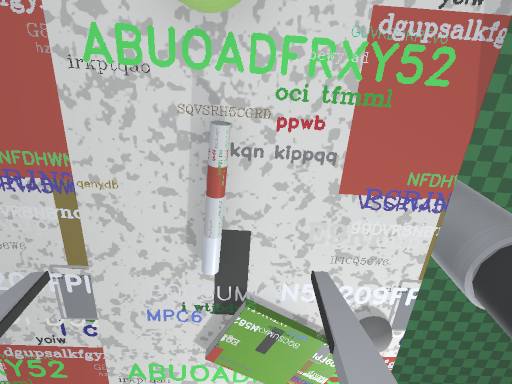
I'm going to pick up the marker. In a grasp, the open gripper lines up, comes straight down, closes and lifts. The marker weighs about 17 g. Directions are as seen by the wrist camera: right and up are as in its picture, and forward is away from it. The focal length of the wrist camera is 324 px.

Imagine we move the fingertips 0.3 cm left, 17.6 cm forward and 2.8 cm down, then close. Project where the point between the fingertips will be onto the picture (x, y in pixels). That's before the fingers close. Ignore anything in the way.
(221, 257)

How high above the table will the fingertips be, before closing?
0.6 cm

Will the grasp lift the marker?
Yes
